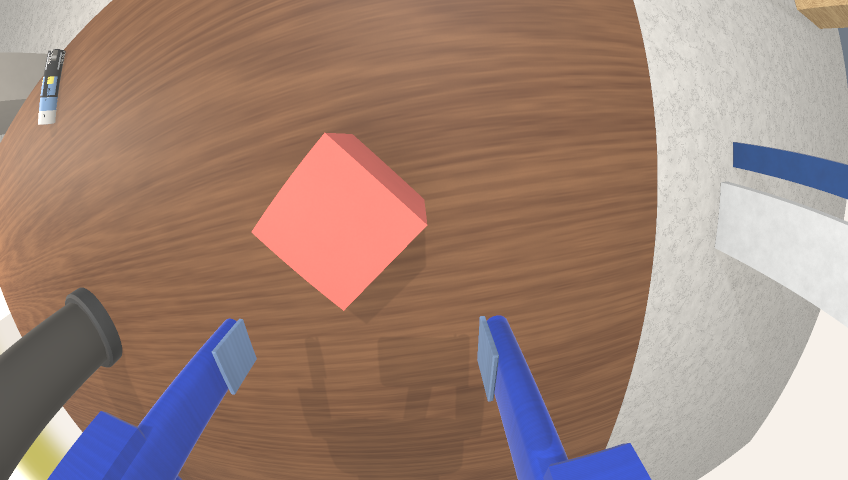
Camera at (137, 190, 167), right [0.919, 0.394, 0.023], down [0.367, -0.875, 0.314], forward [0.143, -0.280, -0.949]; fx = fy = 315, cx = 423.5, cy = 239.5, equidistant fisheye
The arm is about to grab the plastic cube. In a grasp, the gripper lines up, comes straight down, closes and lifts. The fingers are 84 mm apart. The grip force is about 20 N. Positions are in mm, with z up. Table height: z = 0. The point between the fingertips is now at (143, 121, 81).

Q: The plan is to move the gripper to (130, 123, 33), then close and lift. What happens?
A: It slips out as the fingers close.

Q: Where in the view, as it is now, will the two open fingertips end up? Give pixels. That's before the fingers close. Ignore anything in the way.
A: (270, 272) and (438, 266)

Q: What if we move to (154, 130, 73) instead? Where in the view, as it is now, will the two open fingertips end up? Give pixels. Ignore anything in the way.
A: (286, 323) and (511, 316)

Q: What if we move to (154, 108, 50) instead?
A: (295, 331) and (475, 327)

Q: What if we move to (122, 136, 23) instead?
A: (268, 237) and (431, 229)

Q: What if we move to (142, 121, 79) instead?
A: (250, 336) and (475, 335)

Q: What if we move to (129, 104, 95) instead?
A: (202, 375) and (422, 391)

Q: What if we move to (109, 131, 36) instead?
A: (235, 244) and (402, 236)

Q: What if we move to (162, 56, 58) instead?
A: (289, 411) and (442, 415)
